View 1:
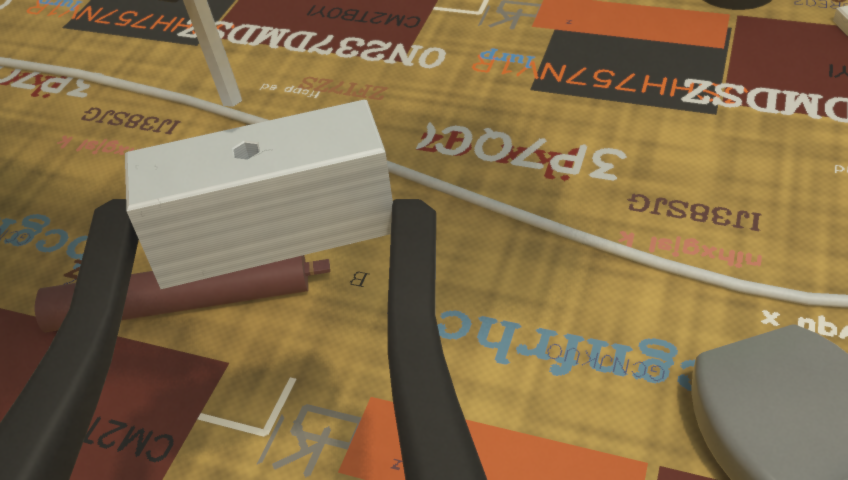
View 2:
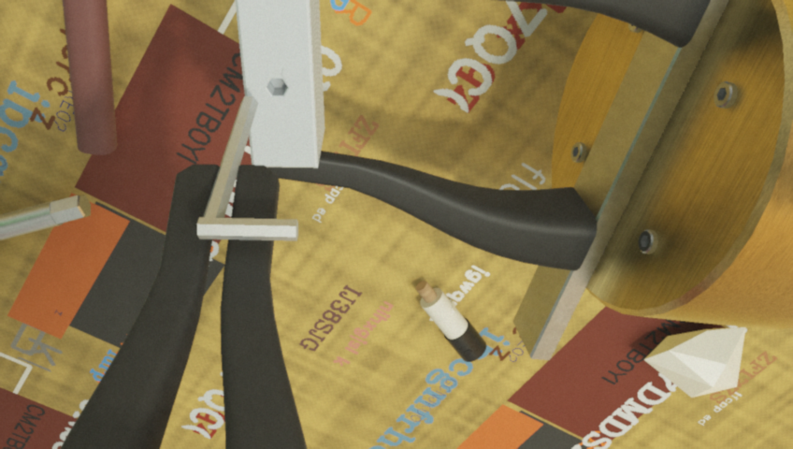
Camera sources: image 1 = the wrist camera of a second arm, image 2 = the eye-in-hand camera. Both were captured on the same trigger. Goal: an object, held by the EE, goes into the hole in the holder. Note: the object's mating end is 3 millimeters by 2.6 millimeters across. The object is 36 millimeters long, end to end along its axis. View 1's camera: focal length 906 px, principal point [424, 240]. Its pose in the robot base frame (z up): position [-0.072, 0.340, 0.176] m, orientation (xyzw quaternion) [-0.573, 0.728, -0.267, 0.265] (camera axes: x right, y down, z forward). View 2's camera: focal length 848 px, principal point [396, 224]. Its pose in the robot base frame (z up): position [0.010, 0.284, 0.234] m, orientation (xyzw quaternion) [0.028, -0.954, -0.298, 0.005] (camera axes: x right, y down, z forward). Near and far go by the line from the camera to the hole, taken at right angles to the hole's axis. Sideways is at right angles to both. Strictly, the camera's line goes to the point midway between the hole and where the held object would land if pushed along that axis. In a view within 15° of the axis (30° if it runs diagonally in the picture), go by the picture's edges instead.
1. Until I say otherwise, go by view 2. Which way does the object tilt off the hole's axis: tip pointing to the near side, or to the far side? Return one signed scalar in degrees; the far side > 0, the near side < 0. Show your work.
If it were straight, the object would be seen about 28° from end-on
It's seen about 32° from end-on
Its back end leans 32 - 28 = 4° to the far side, so its tip points to the near side
Answer: -4

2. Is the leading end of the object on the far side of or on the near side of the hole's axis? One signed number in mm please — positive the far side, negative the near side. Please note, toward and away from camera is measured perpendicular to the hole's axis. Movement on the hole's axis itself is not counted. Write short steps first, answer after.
View 2: tip at [249, 102], hole at [276, 87]
View 1: tip at [232, 101], hole at [245, 149]
Let g be the gap along the axis, d the offset away from view 2's camera, and s the offset to the right in view 2
s ≈ -3.6 mm
In view 2 it looks 3.8 mm out along the axis: 0.45 g + 0.89 d + 0.02 s = 3.8
In view 1 it looks 6.8 mm out along the axis: 0.79 g + 0.25 d - 0.56 s = 6.8
Solving: g = 5.6 mm, d = 1.5 mm
Answer: 1.5
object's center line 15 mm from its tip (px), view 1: [196, 4]
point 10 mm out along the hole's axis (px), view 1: [228, 90]
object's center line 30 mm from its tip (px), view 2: [216, 208]
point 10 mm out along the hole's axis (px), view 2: [269, 113]
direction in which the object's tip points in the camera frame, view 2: [0.02, -0.62, 0.78]
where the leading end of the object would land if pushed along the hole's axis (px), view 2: [254, 88]
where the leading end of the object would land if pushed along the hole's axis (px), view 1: [241, 133]

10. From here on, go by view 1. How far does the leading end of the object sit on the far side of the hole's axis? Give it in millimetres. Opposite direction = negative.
3.9
